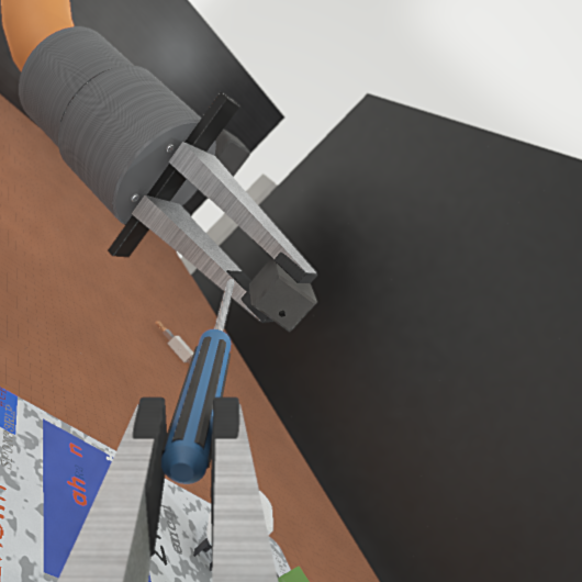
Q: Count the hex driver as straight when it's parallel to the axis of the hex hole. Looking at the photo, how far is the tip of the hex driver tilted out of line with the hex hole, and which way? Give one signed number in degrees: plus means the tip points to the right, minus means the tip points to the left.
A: 5.2°
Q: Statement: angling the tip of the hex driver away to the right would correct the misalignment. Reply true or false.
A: false
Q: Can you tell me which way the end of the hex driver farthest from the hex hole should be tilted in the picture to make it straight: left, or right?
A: Right
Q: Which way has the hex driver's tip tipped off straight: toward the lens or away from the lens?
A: Away from the lens, by 3.6°.
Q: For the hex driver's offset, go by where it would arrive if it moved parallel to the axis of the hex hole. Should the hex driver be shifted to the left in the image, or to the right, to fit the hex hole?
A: It should be shifted to the right.
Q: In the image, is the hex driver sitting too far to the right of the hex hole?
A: No
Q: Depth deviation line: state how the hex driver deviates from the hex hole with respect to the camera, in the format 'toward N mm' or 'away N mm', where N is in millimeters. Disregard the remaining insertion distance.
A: toward 22.9 mm
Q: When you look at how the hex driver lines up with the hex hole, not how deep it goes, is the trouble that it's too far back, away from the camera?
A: No
